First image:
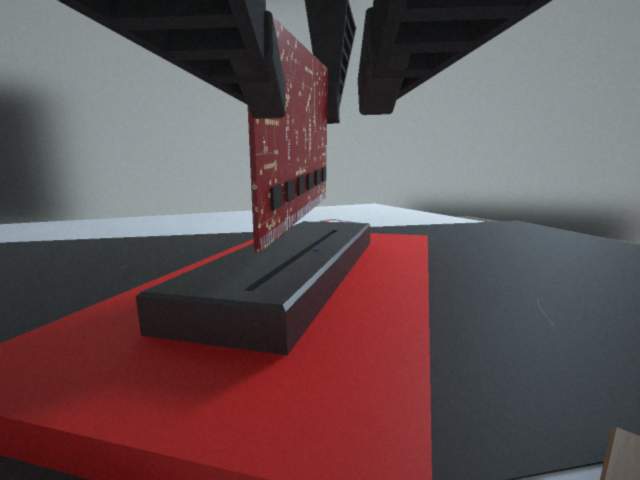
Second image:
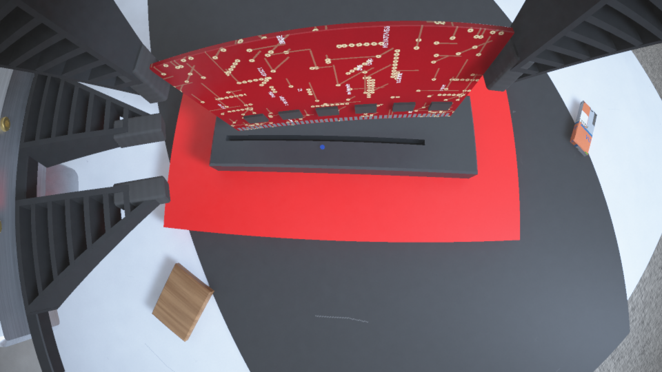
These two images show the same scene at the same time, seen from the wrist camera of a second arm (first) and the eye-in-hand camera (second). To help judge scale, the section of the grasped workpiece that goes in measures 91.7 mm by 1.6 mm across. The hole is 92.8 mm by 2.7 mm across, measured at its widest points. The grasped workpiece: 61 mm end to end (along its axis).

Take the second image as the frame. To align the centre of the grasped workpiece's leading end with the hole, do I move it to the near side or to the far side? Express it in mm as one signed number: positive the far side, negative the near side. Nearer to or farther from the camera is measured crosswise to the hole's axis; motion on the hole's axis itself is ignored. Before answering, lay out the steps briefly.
The second image: bottom at (341, 119), hole at (322, 138)
The first image: bottom at (300, 217), hole at (306, 250)
Let g be the gap along the axis, d the offset away from the second image's camera, and s the offset to the right in the second image
s ≈ 9.0 mm
In the second image it looks 6.2 mm out along the axis: 0.33 g + 0.94 d - 0.1 s = 6.2
In the first image it looks 13.0 mm out along the axis: 0.97 g + 0.04 d + 0.22 s = 13.0
Solving: g = 11.2 mm, d = 3.6 mm
Answer: -3.6
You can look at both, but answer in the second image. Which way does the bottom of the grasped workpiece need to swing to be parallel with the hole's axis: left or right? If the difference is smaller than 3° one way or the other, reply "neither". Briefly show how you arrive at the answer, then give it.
Bottom at (341, 119)
50 mm back along its center line: (325, 54)
If it were straight, that would be at (340, 45)
The difference has a component of 16.4 px left
At about 3.97 px/mm, that's 16.4 / 3.97 = 4.1 mm
Its back end leans asin(4.1 / 50) = 5° that way, so its bottom points right
Answer: Left
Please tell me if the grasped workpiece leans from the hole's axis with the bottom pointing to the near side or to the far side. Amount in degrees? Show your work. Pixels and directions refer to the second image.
Bottom at (341, 119)
50 mm back along its center line: (325, 54)
If it were straight, that would be at (340, 45)
The difference has a component of 6.7 px to the near side
At about 3.07 px/mm, that's 6.7 / 3.07 = 2.2 mm
Its back end leans asin(2.2 / 50) = 3° that way, so its bottom points to the far side
Answer: Far side, 3°
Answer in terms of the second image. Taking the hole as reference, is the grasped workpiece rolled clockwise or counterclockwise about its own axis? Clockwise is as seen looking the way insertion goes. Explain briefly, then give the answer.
Across its bottom, its midline runs from (243, 128) to (444, 114)
Matched to the hole, that would run from (243, 121) to (445, 122)
So it's rolled about 4° counterclockwise
Answer: Counterclockwise
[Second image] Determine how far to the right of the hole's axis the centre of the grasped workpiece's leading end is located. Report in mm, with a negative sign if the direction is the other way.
9.0
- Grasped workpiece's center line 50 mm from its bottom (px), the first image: (300, 79)
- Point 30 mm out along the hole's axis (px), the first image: (304, 168)
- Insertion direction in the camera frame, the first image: [0.01, 0.98, 0.22]
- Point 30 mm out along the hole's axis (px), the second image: (316, 110)
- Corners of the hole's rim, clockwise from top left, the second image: (228, 135), (422, 139), (422, 145), (228, 140)
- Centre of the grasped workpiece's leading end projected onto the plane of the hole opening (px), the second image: (341, 128)
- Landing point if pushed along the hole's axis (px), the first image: (301, 245)
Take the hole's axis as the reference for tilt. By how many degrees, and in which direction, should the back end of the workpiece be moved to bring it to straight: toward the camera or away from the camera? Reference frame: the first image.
5°, away from the camera
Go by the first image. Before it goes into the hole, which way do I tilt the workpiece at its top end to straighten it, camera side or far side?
Far side
